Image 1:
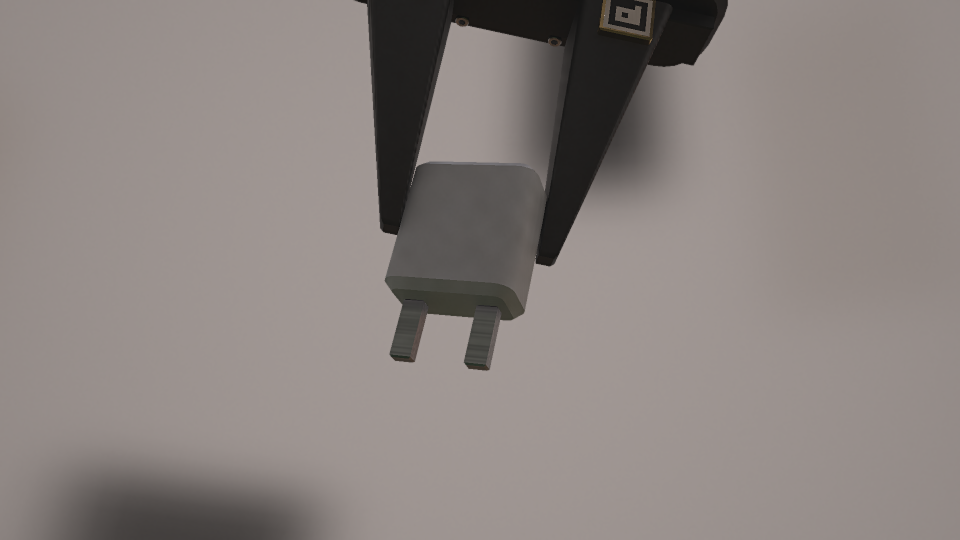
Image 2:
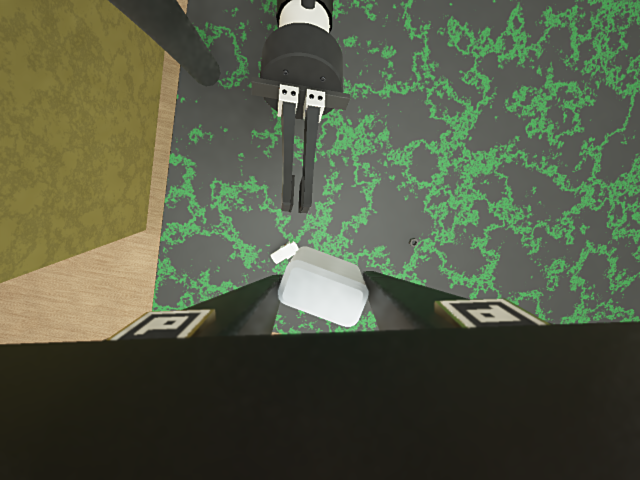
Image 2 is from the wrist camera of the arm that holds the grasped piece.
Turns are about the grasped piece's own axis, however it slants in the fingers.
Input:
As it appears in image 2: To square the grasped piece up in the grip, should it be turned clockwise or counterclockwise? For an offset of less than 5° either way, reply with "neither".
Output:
Counterclockwise
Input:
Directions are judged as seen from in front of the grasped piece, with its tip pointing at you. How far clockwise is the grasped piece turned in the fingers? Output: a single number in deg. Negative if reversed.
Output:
-23
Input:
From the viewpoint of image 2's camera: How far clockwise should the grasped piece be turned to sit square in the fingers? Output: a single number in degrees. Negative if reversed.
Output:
-23
